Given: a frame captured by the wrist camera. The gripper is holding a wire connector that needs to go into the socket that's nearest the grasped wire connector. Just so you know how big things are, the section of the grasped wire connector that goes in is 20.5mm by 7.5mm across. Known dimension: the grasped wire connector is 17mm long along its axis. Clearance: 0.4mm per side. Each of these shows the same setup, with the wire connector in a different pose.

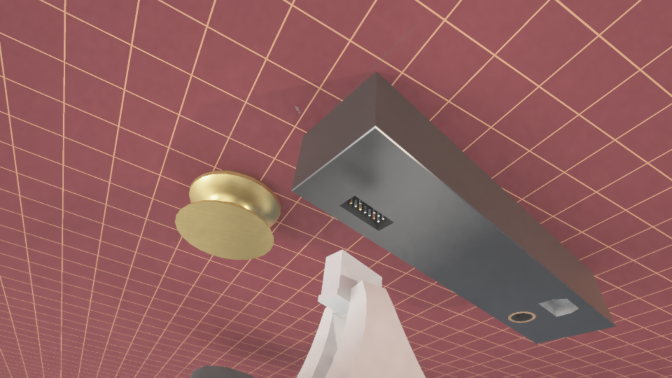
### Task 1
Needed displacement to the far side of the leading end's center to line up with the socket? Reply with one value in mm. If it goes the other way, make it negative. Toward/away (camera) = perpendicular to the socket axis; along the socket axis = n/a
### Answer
-1.4

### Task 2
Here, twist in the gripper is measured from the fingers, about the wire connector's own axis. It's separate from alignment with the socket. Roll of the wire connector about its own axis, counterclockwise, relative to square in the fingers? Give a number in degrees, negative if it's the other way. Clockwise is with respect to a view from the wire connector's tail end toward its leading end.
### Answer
-17

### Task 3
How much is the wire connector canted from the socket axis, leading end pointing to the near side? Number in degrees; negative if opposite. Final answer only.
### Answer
-2

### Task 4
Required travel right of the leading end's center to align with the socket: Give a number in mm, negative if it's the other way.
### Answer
3.6

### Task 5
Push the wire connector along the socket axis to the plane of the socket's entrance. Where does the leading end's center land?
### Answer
[357, 216]

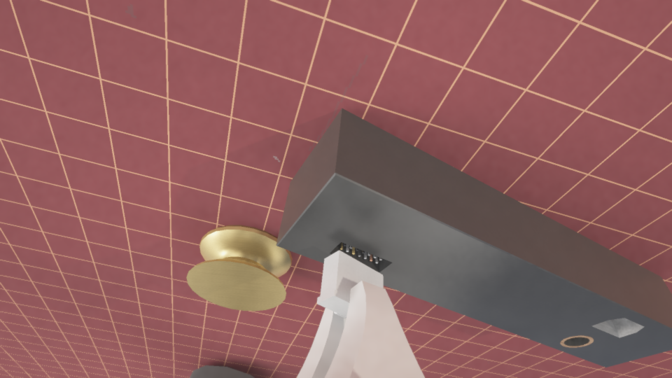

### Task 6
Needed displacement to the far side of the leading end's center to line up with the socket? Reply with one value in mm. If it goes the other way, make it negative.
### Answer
1.3

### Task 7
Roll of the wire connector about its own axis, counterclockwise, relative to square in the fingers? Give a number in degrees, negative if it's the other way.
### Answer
-12

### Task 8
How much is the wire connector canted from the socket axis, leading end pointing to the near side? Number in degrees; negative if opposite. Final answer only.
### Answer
0

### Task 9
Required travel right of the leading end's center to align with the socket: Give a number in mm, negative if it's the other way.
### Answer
2.3

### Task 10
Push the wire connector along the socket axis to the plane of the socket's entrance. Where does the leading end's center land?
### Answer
[354, 255]

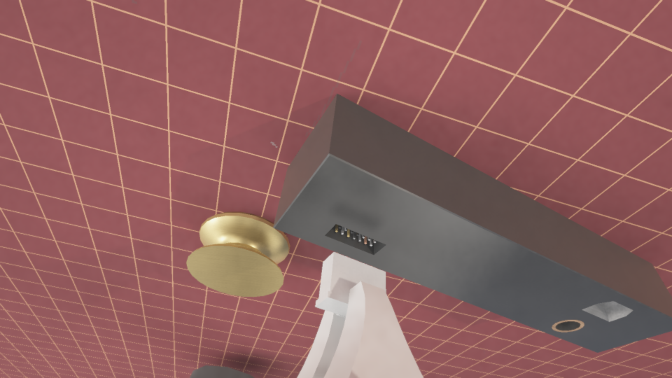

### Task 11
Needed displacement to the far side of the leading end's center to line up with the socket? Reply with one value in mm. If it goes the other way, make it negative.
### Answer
0.0

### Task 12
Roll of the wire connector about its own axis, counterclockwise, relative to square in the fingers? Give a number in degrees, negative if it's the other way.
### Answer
0

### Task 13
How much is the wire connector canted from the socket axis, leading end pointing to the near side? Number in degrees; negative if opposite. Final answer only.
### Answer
0

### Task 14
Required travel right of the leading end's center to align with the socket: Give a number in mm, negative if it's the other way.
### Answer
0.0

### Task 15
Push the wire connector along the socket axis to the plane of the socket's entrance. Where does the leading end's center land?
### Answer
[355, 240]

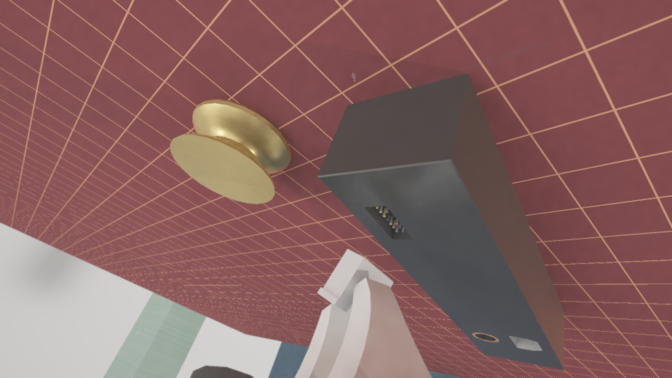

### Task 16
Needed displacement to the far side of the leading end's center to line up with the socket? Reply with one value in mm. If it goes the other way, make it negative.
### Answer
-4.5

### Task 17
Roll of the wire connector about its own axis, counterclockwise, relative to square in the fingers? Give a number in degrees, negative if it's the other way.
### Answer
-35

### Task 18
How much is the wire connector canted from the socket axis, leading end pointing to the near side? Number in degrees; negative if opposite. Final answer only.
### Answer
14

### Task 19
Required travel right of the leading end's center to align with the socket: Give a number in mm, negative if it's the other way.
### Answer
1.9

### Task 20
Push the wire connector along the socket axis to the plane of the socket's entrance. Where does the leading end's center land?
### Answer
[382, 228]

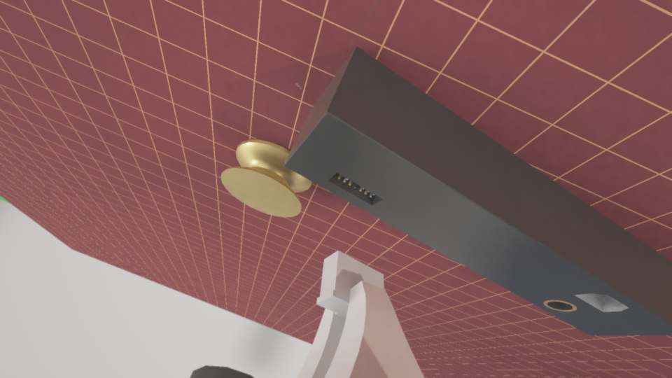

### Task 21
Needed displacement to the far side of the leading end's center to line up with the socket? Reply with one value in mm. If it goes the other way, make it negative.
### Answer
2.4

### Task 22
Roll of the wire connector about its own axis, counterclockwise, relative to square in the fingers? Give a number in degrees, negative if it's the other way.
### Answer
-10

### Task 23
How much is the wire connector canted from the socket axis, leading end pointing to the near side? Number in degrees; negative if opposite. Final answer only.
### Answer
-14

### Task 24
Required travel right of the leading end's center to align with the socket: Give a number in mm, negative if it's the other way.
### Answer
-8.5

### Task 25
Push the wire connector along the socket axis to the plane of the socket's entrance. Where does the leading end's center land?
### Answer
[377, 193]

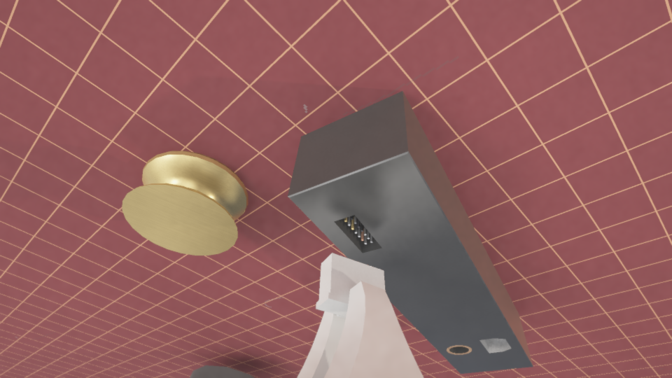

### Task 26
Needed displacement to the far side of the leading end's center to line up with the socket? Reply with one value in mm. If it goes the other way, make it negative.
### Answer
-2.6

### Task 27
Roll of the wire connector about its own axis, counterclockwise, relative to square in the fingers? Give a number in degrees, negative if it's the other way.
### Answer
0

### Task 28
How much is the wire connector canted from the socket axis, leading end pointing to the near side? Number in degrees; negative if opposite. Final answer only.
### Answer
0

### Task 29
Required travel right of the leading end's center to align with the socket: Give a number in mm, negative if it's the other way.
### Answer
1.6

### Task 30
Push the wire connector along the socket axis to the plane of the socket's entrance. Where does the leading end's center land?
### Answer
[354, 239]

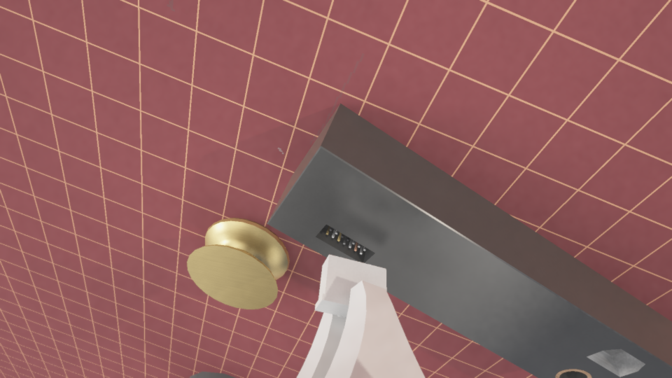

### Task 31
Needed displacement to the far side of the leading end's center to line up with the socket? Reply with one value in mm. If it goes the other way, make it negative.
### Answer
1.2

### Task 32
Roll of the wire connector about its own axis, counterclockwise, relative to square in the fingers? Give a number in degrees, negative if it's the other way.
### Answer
11

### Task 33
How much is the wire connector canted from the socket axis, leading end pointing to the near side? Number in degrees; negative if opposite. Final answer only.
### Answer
8

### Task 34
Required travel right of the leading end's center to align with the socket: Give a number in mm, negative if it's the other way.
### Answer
-4.8

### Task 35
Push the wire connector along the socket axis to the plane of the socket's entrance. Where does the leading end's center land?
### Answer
[358, 245]

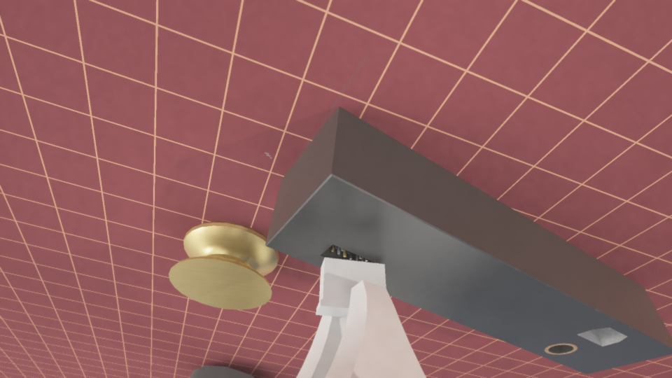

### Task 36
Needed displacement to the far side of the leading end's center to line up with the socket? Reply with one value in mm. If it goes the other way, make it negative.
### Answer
-0.1

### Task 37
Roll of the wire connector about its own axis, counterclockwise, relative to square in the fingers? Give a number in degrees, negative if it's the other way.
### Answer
18

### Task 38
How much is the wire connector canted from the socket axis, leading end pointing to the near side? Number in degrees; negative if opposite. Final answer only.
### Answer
5

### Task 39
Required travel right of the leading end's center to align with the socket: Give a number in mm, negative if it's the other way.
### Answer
0.0

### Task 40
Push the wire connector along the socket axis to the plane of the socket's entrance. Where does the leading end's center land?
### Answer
[352, 261]
